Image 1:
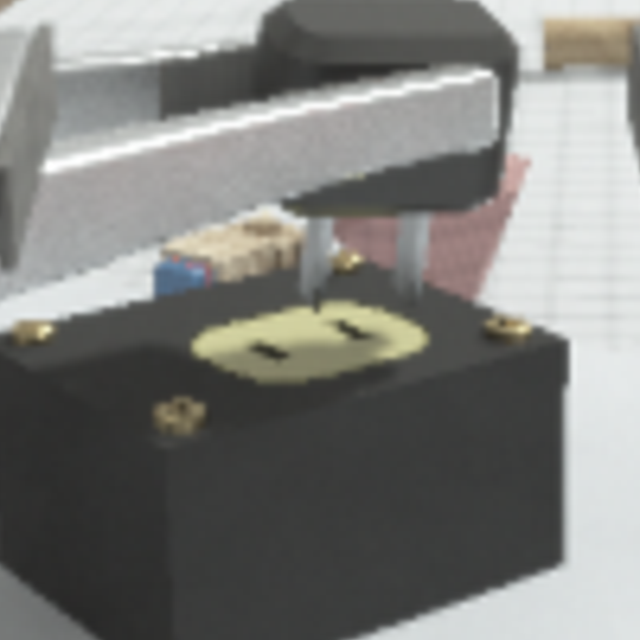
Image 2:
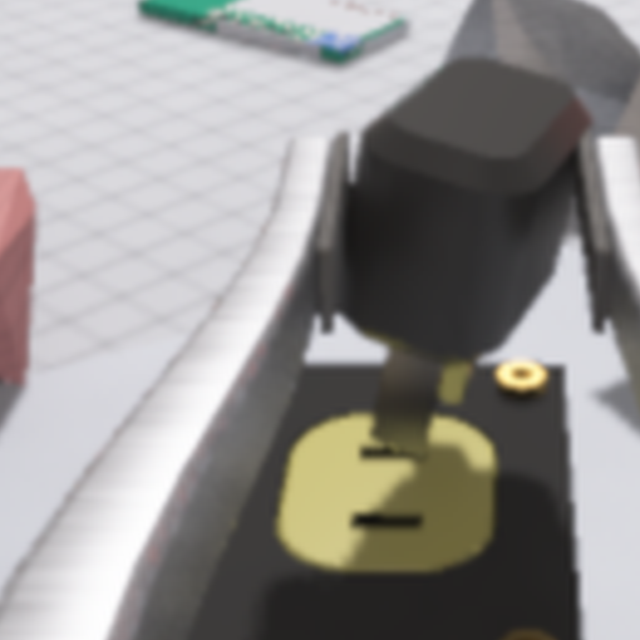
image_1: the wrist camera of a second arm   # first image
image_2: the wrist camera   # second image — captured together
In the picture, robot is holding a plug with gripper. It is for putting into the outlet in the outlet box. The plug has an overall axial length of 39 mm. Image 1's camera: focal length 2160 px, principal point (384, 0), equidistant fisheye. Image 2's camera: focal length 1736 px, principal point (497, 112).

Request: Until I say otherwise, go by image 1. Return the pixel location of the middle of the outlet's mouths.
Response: (309, 340)
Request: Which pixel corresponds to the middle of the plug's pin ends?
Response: (358, 300)
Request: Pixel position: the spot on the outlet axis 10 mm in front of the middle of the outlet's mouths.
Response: (307, 265)
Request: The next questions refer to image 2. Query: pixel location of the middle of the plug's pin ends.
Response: (417, 420)
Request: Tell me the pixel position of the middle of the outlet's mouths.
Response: (389, 486)
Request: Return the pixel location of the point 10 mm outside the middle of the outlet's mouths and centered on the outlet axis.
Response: (388, 408)
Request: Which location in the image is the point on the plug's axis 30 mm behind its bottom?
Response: (469, 181)
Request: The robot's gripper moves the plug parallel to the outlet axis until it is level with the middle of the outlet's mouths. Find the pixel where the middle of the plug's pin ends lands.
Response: (417, 456)
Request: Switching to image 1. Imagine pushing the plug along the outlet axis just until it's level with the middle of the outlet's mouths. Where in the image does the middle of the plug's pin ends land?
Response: (358, 336)
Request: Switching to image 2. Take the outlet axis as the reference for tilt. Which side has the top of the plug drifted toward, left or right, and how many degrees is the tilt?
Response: Right, 11°
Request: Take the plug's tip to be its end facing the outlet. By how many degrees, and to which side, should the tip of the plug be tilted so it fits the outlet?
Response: 11° to the right
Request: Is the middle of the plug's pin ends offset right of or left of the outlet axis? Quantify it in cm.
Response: Right, 0.31 cm
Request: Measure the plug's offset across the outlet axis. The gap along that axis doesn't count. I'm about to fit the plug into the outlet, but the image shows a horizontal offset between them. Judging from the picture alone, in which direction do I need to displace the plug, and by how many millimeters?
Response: Left, 3.1 mm.
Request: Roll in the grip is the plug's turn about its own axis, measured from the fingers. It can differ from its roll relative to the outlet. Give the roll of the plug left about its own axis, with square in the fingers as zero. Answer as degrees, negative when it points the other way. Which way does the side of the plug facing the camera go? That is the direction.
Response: +19
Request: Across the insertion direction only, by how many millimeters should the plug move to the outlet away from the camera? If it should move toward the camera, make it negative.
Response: -5.6 mm
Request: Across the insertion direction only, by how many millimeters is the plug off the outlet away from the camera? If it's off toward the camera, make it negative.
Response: +5.6 mm
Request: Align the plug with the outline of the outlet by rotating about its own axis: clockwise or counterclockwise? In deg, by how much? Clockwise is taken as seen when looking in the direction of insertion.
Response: Counterclockwise, 18°
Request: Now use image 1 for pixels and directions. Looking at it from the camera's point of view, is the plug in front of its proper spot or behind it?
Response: behind
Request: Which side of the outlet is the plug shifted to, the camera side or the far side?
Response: The far side, 1.0 mm.
